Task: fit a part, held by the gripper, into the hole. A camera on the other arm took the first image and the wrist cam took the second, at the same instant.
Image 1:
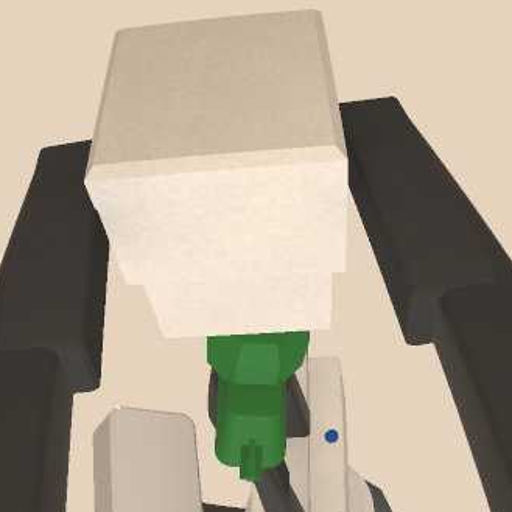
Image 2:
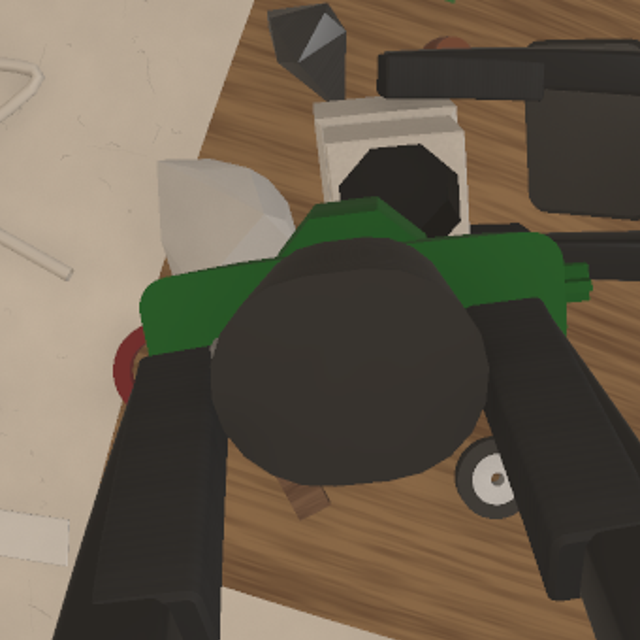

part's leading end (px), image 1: (260, 307)
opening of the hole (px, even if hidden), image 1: (246, 267)
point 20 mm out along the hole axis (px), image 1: (257, 331)
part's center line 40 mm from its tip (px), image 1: (249, 385)
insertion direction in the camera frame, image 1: [-0.14, -0.63, -0.76]
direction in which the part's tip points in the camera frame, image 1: [0.00, -0.59, -0.81]
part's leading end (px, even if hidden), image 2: (356, 263)
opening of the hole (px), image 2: (400, 203)
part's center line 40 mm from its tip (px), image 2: (350, 353)
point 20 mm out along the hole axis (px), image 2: (414, 240)
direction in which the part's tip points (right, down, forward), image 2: [0.06, -0.44, 0.90]
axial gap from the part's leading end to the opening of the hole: 26.7 mm
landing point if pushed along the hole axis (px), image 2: (348, 210)
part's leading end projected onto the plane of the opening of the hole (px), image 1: (247, 220)

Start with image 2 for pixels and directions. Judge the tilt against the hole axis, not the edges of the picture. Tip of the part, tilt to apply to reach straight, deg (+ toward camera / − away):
8°

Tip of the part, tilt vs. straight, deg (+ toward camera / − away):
-8°

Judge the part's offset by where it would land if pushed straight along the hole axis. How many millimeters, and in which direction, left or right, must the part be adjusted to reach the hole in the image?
9.2 mm, right

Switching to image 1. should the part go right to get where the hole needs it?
no

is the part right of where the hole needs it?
yes
